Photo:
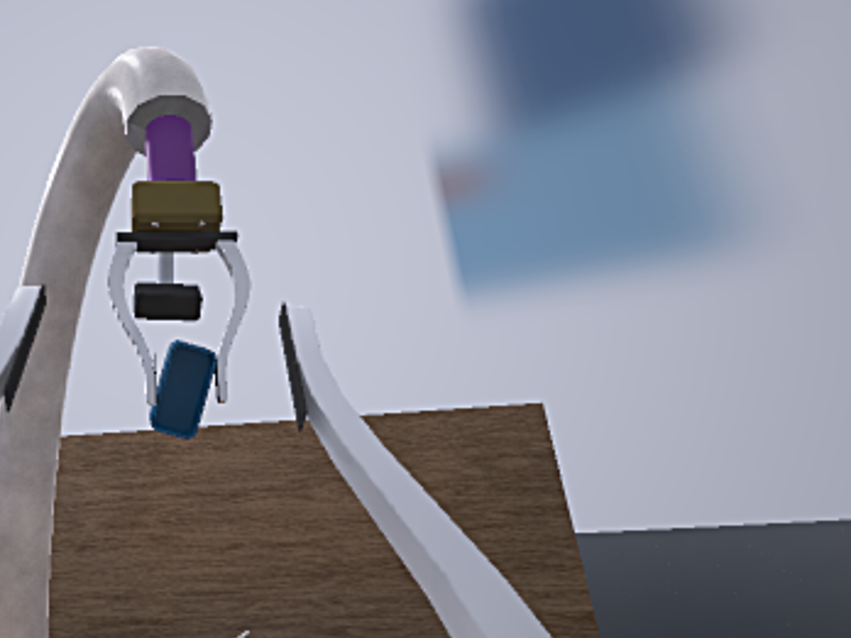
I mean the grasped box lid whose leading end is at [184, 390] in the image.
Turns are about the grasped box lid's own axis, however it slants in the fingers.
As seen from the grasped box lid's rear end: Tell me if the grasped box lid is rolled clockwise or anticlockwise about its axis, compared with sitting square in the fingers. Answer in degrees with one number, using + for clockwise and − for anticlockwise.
-17
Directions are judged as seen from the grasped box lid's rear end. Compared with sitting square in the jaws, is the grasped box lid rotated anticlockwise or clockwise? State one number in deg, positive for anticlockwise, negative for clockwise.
17
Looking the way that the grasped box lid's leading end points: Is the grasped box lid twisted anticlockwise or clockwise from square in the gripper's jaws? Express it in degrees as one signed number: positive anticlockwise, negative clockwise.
17
